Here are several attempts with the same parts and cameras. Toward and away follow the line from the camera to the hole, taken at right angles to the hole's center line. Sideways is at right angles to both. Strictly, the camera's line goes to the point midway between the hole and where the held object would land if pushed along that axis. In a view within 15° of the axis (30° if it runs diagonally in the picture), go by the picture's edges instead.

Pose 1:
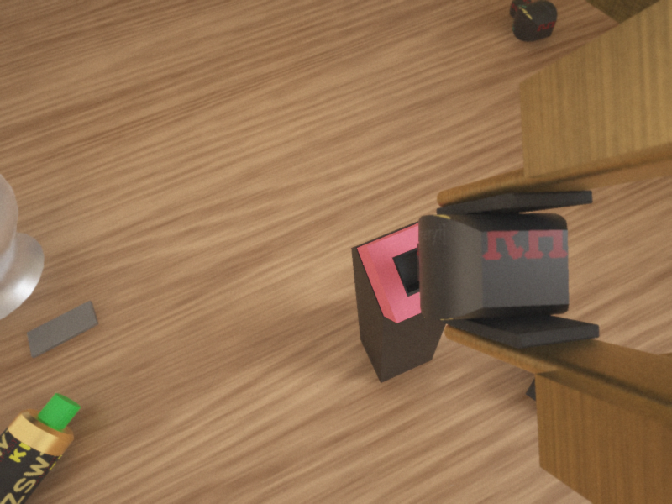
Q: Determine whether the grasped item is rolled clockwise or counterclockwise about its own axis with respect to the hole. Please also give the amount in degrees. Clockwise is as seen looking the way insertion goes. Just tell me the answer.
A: 20.2° clockwise
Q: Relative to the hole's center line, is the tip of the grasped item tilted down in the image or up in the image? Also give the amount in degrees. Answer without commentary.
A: 1.6° up
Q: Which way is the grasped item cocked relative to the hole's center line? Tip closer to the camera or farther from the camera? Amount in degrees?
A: 1.1° farther
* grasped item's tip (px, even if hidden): (438, 260)

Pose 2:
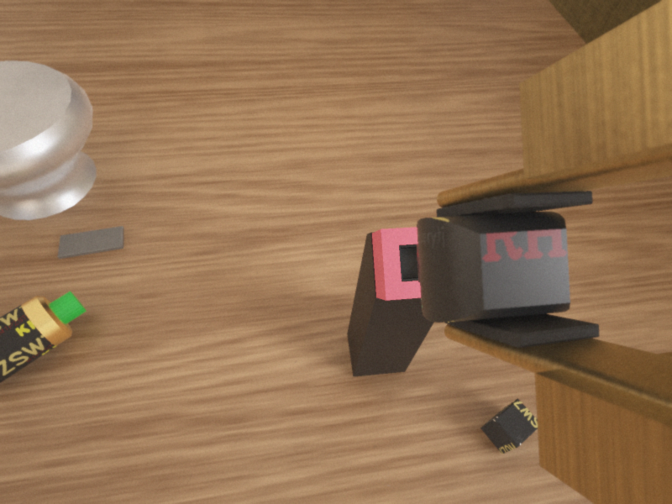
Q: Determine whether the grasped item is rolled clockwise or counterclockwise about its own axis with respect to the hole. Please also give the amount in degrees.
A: 0.0°
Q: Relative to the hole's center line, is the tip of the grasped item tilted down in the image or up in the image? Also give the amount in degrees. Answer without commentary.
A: 3.2° up
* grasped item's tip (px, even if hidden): (438, 261)

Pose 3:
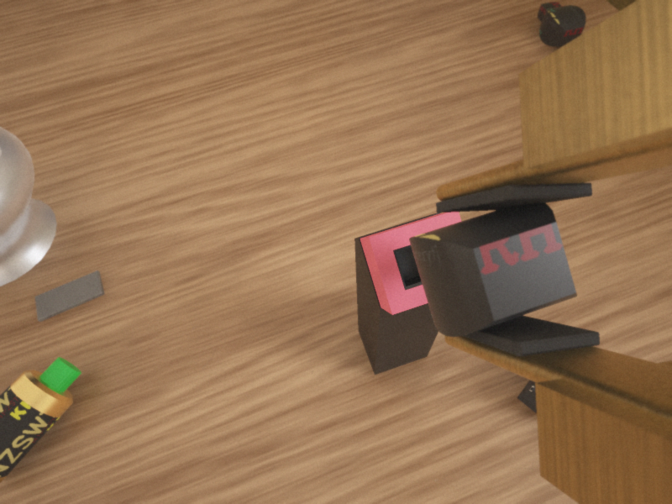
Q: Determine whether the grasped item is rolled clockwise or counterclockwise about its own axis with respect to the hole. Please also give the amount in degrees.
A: 0.0°
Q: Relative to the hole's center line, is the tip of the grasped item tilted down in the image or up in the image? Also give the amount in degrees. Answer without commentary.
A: 0.1° up
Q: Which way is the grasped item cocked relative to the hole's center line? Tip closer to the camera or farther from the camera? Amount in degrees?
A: 0.1° farther
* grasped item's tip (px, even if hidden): (438, 262)

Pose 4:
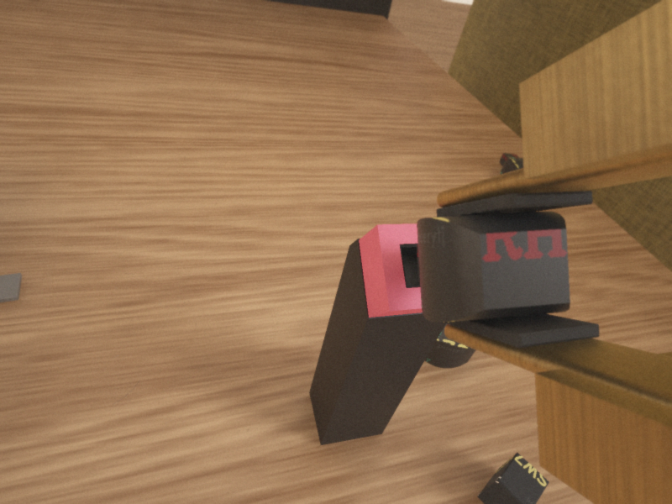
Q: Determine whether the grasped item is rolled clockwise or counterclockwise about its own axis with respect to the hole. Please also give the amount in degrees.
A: 0.0°
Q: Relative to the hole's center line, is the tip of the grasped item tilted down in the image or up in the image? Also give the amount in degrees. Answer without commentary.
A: 10.0° up
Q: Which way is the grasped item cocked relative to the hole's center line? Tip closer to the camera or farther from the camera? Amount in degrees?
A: 15.3° farther
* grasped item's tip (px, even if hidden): (438, 261)

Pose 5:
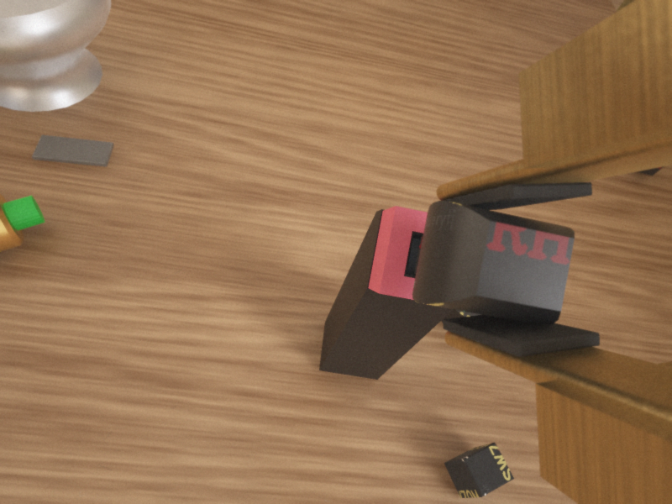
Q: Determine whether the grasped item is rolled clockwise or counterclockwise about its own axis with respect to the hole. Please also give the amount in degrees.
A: 0.0°
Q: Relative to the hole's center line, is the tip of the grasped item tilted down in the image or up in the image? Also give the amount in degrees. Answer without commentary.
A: 0.0°
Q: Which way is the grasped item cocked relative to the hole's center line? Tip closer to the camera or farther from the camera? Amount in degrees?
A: 0.1° closer
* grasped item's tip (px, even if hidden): (438, 259)

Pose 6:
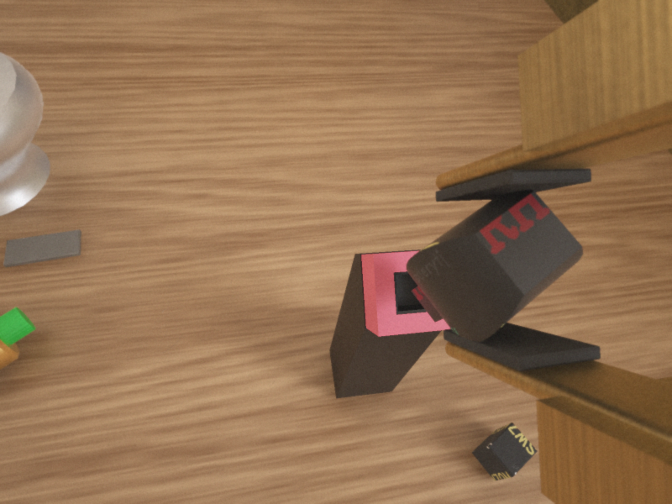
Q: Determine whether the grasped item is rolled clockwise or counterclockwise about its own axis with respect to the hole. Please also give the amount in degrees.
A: 29.6° counterclockwise
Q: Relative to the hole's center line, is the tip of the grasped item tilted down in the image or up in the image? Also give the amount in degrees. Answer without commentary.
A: 17.3° down
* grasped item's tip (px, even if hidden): (437, 294)

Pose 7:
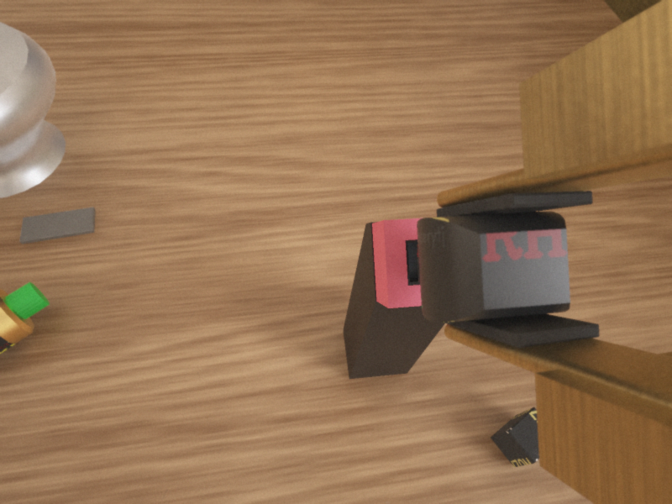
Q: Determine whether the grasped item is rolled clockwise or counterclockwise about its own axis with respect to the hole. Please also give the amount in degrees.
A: 0.0°
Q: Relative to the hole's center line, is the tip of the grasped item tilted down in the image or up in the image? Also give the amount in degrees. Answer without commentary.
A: 0.0°
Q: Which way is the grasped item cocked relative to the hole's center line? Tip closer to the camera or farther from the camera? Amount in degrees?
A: 0.0°
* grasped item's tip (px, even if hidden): (438, 261)

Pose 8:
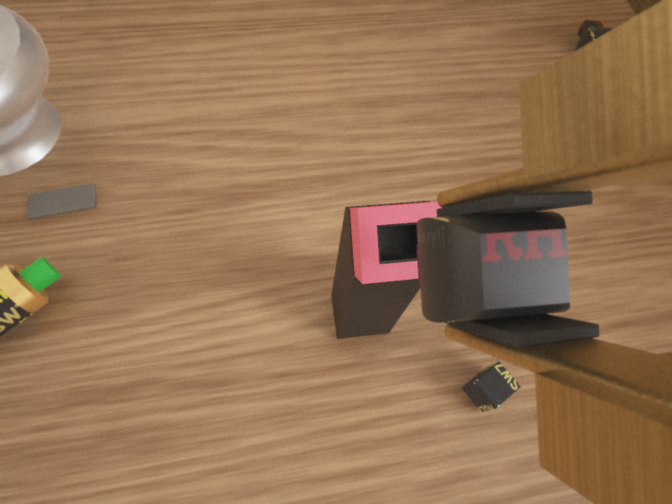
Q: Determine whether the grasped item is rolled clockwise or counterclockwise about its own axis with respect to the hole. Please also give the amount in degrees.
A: 1.4° clockwise
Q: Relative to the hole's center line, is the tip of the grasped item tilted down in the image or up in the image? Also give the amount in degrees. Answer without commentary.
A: 5.3° down
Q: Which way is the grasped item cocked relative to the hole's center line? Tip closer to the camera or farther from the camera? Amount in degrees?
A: 2.3° farther
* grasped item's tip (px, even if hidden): (438, 261)
